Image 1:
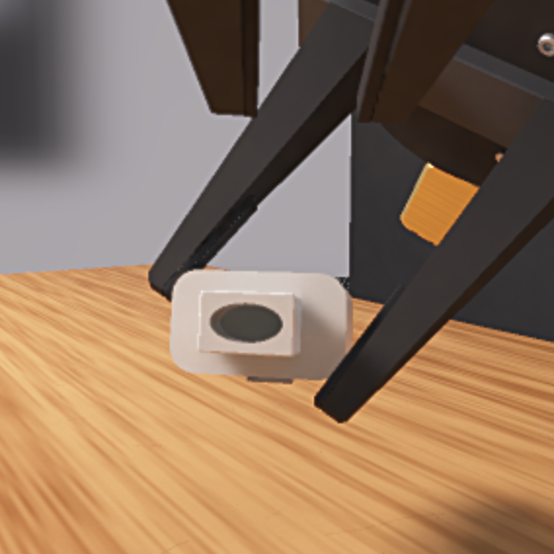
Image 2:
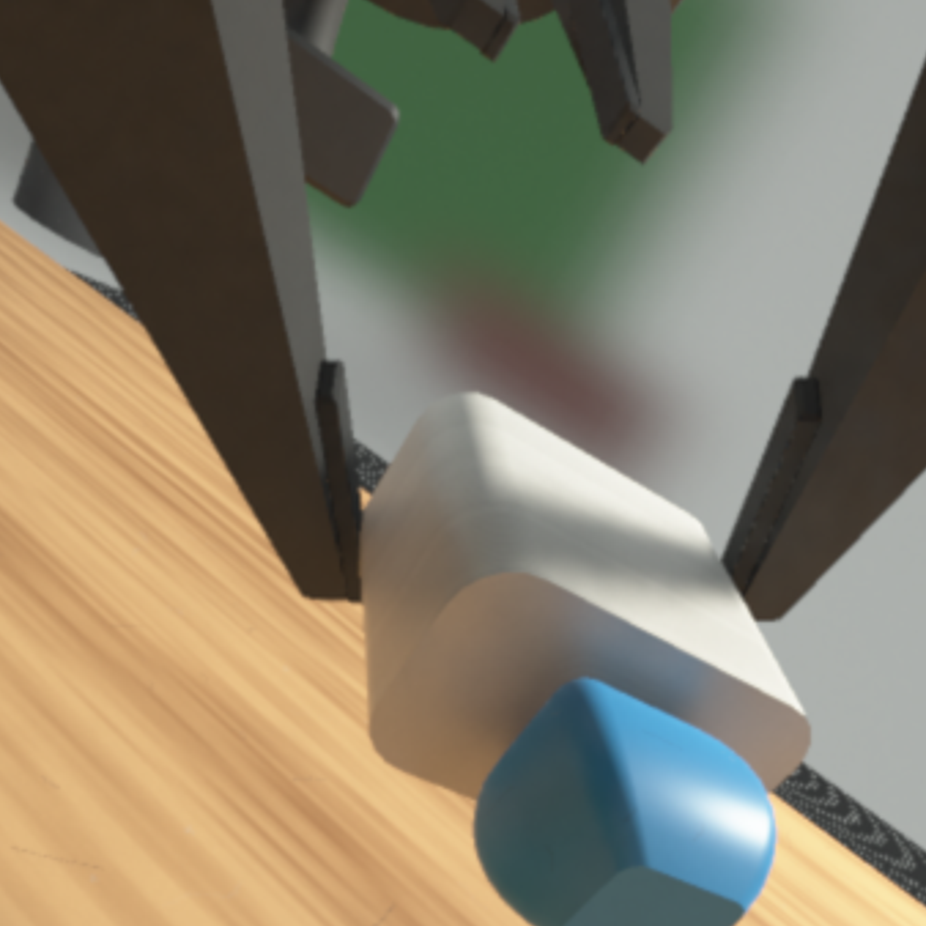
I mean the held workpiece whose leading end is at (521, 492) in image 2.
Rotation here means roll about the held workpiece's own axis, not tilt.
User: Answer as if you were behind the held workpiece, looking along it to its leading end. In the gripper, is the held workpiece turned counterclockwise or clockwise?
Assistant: Clockwise

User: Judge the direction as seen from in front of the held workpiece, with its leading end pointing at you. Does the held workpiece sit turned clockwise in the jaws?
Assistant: No

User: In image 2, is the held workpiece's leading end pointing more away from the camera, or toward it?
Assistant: Away
